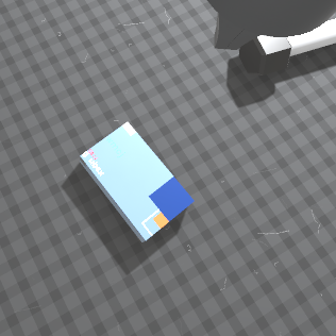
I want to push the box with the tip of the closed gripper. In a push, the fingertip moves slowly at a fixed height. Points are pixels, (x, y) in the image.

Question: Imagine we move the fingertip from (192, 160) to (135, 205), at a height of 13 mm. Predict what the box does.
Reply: It slides, and turns clockwise by about 40° (seen from above).
